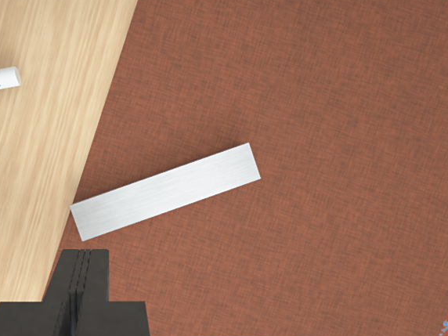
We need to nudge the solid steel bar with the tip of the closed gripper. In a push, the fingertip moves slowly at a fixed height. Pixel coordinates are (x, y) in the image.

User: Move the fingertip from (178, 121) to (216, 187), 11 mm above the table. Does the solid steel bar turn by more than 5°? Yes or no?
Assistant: Yes

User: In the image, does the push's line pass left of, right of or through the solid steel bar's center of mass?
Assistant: Right of it

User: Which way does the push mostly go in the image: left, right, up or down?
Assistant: down
